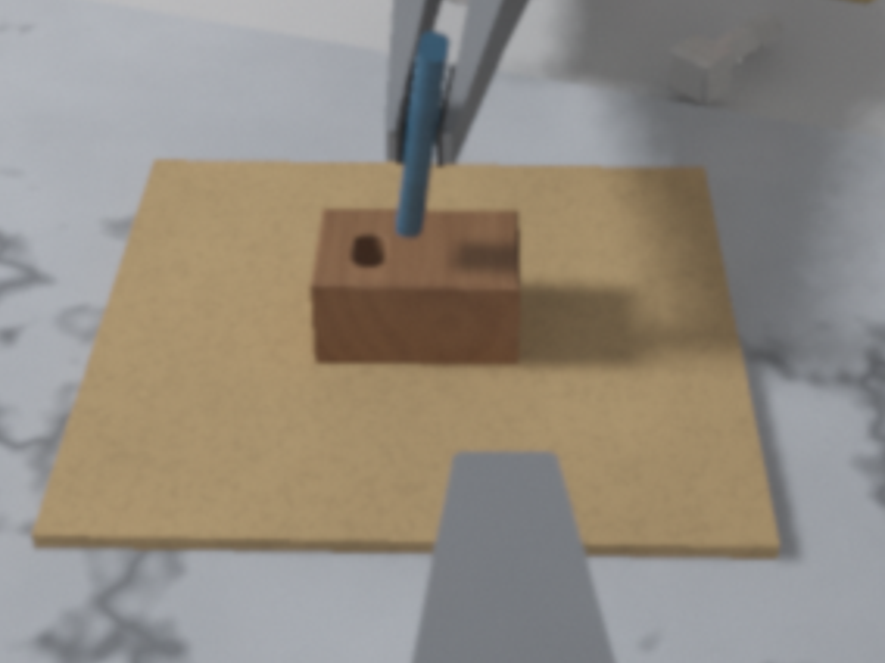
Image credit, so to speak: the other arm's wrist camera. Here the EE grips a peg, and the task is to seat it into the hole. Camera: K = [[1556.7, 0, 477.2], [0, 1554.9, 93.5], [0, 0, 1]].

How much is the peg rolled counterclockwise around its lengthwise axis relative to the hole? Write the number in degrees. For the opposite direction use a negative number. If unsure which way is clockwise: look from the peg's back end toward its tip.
-5.1

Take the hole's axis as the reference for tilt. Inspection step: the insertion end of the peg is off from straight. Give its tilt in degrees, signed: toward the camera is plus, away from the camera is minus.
-5.1°

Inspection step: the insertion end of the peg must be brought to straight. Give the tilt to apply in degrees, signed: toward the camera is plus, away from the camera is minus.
5.1°

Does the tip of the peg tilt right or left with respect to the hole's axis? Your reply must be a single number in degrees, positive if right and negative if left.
-6.3

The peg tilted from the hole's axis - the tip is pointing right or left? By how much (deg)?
left, 6.3 degrees
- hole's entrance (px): (369, 250)
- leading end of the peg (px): (410, 222)
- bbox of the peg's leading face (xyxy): [394, 206, 425, 238]
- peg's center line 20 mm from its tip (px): (419, 151)
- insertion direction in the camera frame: [-0.01, 0.84, 0.54]
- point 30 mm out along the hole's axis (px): (365, 137)
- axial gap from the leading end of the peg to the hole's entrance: 9 mm
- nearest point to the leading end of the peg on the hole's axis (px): (368, 216)
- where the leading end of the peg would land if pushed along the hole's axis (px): (410, 255)
